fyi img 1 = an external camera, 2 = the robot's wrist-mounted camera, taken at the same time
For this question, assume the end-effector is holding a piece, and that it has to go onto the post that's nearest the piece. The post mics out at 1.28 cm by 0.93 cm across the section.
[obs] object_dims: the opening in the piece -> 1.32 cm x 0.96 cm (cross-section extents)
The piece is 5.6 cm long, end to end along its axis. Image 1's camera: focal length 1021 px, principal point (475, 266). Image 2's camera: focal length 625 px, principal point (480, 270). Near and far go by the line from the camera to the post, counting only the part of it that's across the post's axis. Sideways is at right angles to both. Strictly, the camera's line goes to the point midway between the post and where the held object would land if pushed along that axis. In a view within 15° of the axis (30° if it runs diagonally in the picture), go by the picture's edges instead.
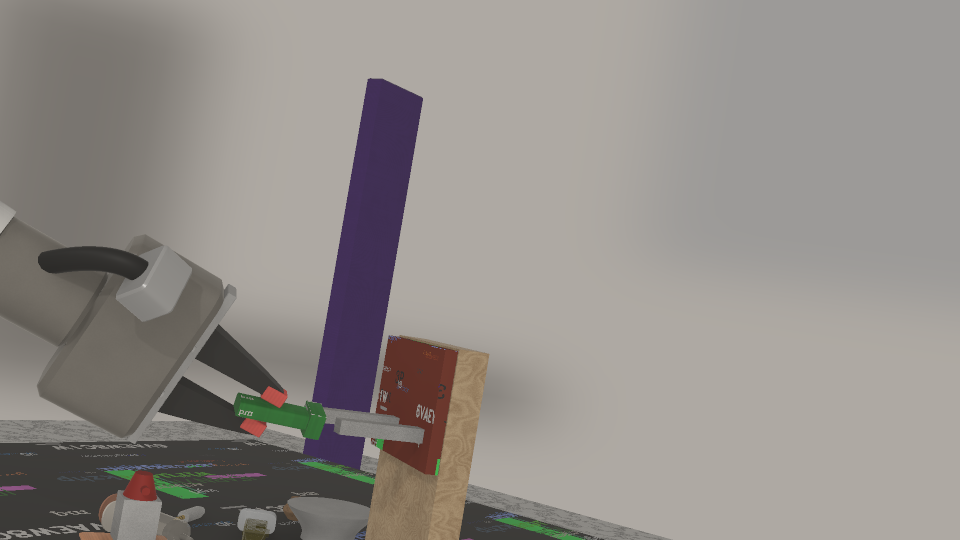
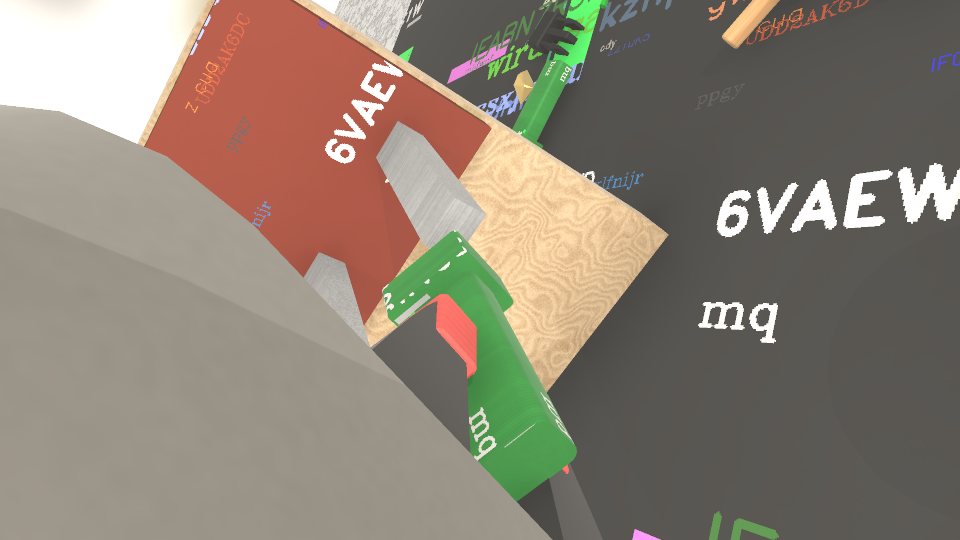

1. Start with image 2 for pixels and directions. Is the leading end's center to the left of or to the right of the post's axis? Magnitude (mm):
left, 8.7 mm
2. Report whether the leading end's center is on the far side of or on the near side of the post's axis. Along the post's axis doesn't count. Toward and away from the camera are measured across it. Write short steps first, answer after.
Image 2: leading end at (442, 284), post at (454, 229)
Image 1: leading end at (319, 421), post at (337, 425)
Let g be the gap along the axis, d the offset away from image 2's camera, and s the offset to the right in image 2
s ≈ -8.7 mm
In image 2 it looks 8.5 mm out along the axis: 0.52 g + 0.86 d + 0.05 s = 8.5
In image 1 it looks 11.8 mm out along the axis: 0.95 g + 0.19 d - 0.25 s = 11.8
Solving: g = 9.2 mm, d = 4.8 mm
Answer: far side
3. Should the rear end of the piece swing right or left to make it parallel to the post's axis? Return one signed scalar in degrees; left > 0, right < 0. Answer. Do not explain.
-3
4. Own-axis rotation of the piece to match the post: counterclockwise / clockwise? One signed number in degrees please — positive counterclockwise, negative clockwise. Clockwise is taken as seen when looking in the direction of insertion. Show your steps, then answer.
Across its leading end, its midline runs from (406, 314) to (479, 254)
Matched to the post, that would run from (417, 322) to (468, 246)
So it's rolled about 18° clockwise
Answer: 18
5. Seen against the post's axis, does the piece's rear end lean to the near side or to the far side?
near side
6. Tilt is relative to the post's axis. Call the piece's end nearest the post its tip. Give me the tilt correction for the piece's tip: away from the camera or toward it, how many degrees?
Toward the camera, 5°
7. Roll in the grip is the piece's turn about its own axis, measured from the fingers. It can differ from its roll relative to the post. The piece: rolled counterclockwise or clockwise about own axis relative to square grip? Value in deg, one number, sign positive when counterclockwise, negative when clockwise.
1
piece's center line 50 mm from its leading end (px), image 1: (245, 405)
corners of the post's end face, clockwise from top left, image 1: (336, 417), (341, 420), (339, 434), (333, 431)
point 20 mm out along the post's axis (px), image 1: (307, 422)
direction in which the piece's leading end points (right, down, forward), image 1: [0.88, 0.26, 0.40]
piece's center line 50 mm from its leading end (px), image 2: (506, 443)
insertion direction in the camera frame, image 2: [-0.32, -0.48, 0.82]
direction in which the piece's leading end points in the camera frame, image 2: [-0.24, -0.45, 0.86]
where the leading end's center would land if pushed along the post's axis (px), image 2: (431, 264)
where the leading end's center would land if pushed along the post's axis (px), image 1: (333, 423)
